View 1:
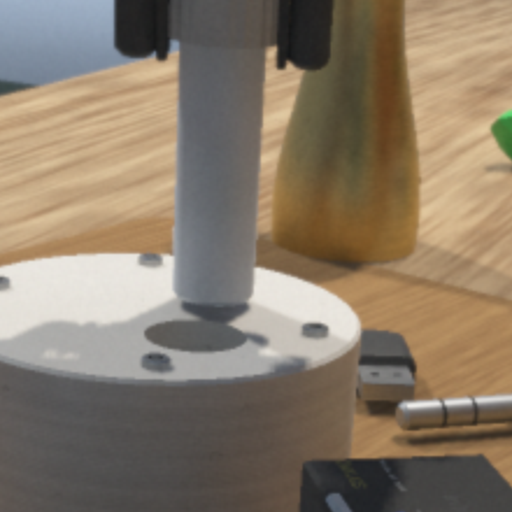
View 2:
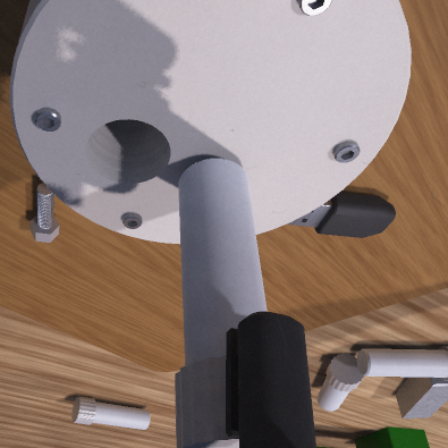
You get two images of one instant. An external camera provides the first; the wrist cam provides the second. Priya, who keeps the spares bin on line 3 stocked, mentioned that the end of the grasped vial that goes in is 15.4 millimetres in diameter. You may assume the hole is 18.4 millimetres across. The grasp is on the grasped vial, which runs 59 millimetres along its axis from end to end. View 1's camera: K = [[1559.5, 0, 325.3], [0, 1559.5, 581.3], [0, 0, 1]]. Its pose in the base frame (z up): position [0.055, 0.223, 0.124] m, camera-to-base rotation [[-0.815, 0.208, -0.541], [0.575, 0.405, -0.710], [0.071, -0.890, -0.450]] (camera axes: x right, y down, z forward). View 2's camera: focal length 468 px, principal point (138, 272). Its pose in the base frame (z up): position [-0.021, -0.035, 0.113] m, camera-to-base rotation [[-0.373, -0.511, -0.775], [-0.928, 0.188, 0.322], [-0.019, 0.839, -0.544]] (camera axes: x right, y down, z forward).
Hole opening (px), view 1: (195, 335)
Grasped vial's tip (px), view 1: (212, 295)
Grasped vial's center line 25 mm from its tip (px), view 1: (218, 161)
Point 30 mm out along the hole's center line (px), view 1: (201, 165)
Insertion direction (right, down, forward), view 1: [-0.07, 0.89, 0.45]
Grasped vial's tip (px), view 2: (212, 180)
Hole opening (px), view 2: (128, 153)
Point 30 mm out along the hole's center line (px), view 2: (123, 269)
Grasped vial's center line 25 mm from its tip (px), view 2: (220, 273)
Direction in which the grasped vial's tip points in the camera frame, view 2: [0.02, -0.84, 0.54]
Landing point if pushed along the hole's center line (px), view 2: (211, 175)
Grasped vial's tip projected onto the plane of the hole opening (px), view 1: (212, 303)
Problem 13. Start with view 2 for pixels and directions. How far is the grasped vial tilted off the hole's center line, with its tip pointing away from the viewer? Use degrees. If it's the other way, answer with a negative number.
0
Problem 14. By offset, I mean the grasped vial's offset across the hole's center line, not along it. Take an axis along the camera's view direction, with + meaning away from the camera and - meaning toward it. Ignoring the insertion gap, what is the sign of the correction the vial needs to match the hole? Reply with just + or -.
-
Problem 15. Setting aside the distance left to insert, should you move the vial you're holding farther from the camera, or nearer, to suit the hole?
Nearer
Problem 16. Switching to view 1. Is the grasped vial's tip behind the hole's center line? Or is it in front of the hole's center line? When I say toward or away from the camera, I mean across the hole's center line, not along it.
Behind
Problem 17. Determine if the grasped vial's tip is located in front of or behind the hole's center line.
Behind
